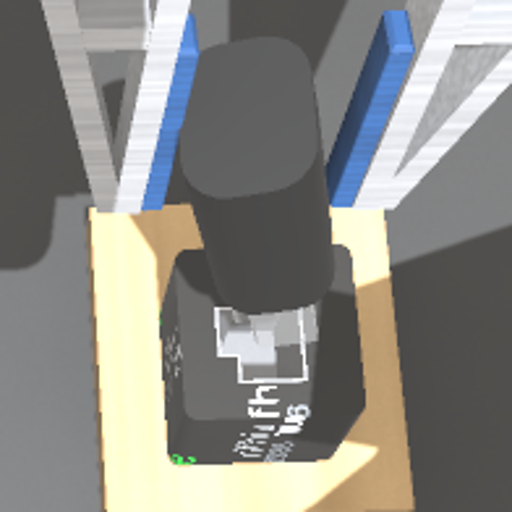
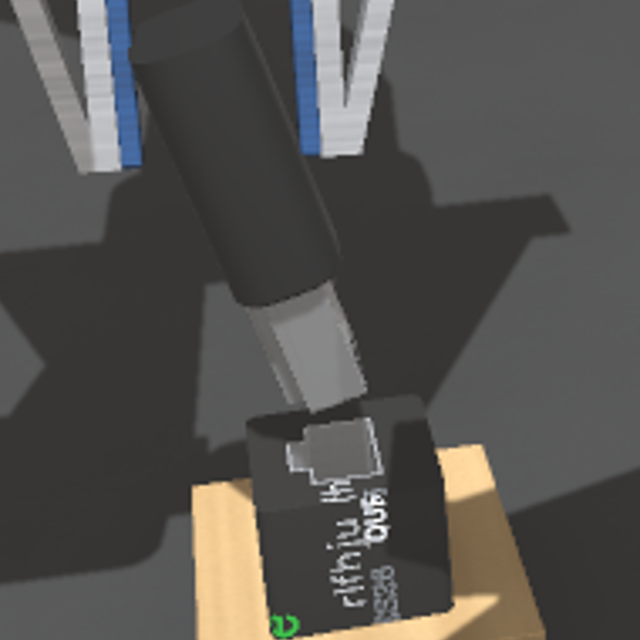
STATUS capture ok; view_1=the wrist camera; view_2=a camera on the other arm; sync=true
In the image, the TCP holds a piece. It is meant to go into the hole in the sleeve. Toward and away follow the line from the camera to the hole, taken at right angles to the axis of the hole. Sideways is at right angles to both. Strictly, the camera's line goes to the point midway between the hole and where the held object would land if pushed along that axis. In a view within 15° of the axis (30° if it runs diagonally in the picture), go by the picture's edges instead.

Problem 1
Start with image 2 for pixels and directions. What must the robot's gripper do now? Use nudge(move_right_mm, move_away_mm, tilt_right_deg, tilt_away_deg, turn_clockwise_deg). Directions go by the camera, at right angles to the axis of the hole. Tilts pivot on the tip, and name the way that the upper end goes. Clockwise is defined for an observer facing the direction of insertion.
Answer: nudge(0.0, -0.2, 15, 2, 0)
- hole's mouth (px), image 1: (269, 330)
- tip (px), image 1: (283, 296)
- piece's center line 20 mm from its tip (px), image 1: (268, 226)
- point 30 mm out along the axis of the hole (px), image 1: (321, 214)
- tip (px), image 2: (334, 378)
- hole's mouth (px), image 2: (342, 450)
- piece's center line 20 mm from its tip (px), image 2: (270, 230)
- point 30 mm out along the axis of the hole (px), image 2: (316, 212)
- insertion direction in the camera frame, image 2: [0.02, 0.91, 0.41]
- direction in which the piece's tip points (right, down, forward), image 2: [0.26, 0.84, 0.48]
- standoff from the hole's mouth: 9.4 mm
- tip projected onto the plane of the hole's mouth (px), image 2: (341, 449)
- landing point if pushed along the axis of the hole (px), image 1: (268, 329)
